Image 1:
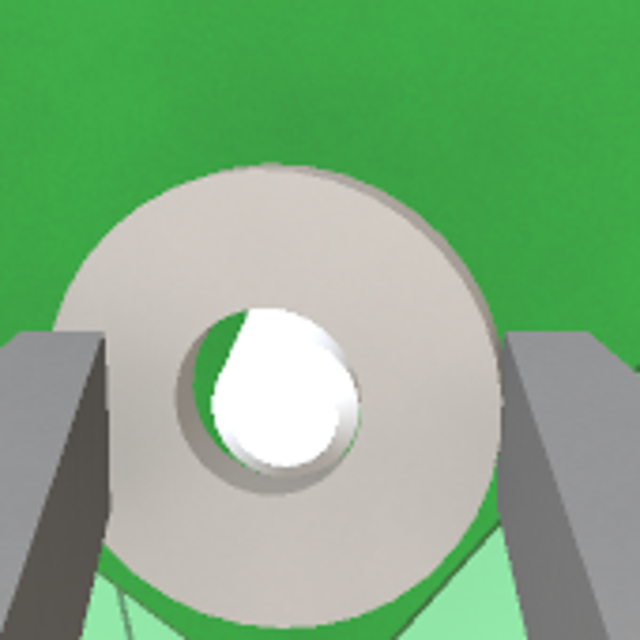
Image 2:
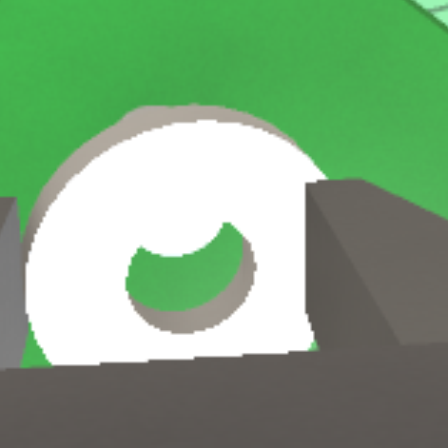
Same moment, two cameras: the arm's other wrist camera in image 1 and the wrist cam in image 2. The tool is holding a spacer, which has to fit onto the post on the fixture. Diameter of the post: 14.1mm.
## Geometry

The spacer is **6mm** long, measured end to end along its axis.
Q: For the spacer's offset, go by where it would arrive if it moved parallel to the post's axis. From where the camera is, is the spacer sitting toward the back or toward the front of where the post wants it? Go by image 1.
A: front
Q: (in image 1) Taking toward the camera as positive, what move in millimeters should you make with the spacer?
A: -4 mm
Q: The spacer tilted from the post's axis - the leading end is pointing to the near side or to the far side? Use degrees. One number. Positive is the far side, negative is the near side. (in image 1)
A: 4
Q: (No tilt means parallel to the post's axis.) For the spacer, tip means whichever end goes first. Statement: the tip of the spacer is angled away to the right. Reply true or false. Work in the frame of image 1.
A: true
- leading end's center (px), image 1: (281, 387)
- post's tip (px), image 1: (283, 415)
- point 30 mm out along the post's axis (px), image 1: (241, 553)
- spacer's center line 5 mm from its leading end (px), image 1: (269, 400)
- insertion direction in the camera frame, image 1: [0.09, -0.22, 0.97]
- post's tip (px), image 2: (176, 211)
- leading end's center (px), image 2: (180, 255)
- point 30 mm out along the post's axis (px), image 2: (212, 308)
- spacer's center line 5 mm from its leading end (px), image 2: (190, 273)
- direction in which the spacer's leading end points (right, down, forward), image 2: [-0.27, -0.46, 0.85]
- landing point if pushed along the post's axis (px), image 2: (176, 242)
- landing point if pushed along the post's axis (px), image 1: (286, 372)
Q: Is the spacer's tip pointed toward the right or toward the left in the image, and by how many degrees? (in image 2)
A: Toward the left, 4°
